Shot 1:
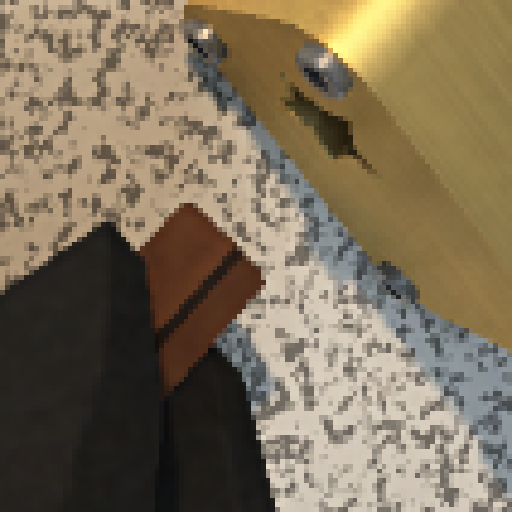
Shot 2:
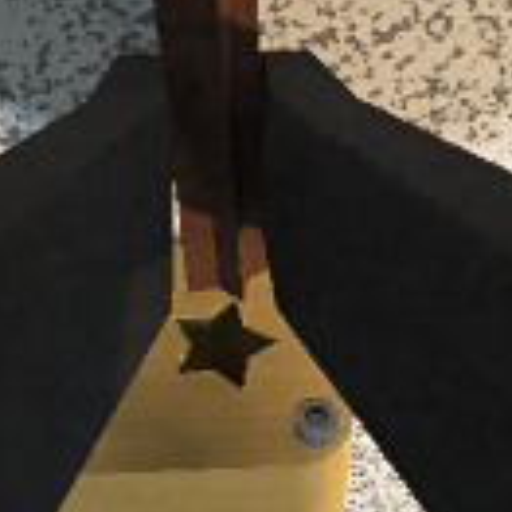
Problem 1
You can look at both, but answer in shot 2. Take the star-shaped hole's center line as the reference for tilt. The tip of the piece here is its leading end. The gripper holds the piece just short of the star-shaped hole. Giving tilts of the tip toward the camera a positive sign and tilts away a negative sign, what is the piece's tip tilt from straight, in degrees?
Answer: +6°
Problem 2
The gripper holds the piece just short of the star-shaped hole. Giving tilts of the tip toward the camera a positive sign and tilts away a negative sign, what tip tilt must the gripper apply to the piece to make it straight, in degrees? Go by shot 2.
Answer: -6°
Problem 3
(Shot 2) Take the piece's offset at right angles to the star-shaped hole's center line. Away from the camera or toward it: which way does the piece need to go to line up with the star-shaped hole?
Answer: away
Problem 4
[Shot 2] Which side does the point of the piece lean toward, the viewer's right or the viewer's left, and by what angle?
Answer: The viewer's right, 4°
